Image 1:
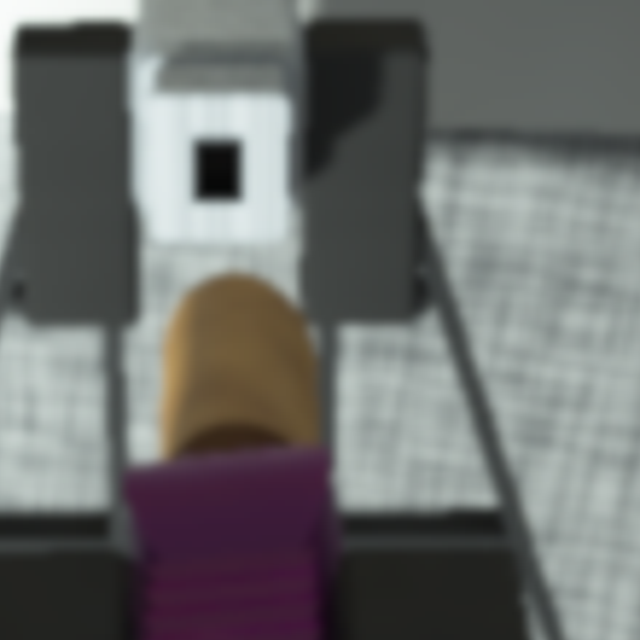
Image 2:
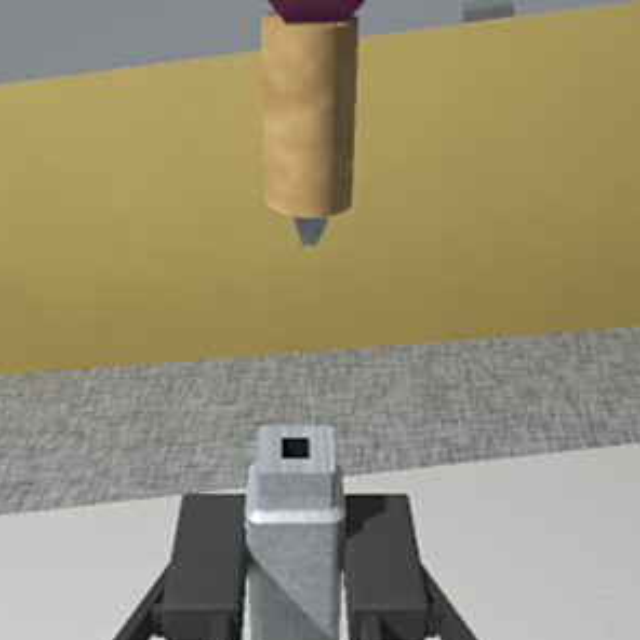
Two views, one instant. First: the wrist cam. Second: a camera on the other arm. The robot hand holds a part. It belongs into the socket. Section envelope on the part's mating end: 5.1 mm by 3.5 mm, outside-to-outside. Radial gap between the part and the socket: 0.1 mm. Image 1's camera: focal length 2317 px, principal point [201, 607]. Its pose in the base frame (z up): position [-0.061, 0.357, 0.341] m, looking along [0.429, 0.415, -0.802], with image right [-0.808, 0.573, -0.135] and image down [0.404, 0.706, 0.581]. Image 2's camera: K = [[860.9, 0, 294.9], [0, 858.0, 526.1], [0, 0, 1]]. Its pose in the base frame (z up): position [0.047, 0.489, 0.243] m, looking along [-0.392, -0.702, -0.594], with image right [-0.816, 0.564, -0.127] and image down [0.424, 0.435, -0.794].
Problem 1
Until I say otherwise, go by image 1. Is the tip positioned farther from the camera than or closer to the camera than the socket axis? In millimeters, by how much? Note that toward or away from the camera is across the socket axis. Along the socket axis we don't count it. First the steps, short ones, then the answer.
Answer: Image 1: tip at [239, 326], socket at [218, 169]
Image 2: tip at [308, 242], socket at [295, 448]
Let g be the gap along the axis, d the offset away from image 1's camera, and s the offset to the right in image 1
s ≈ 1.4 mm
In image 1 it looks 9.9 mm out along the axis: 0.42 g + 0.91 d - 0.01 s = 9.9
In image 2 it looks 23.4 mm out along the axis: 0.85 g - 0.52 d = 23.4
Solving: g = 26.7 mm, d = -1.4 mm
Answer: 1.4 mm closer
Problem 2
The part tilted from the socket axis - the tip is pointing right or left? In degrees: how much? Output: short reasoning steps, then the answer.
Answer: Tip at [239, 326]
30 mm back along its center line: [242, 600]
If it were straight, that would be at [242, 595]
The difference has a component of 0.2 px left
At about 18.54 px/mm, that's 0.2 / 18.54 = 0.0 mm
Its back end leans asin(0.0 / 30) = 0° that way
Answer: 0 degrees
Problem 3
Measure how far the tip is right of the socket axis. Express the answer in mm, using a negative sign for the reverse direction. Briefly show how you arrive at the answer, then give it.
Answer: Tip at [239, 326], socket at [218, 169]
Gap along the axis ≈ 26.5 mm
Pushed straight in, it lands at [237, 151]
Its miss has a component of 19.5 px right
Scale that way ≈ 13.53 px/mm
Offset = 19.5 / 13.53 = 1.4 mm
Answer: 1.4
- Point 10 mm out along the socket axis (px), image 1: [217, 230]
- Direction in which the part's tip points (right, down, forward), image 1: [0.01, -0.59, 0.81]
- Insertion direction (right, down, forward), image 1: [0.01, -0.58, 0.81]
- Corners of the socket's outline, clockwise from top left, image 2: [281, 437], [309, 437], [310, 459], [280, 459]
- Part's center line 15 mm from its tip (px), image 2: [309, 97]
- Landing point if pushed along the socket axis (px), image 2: [306, 442]
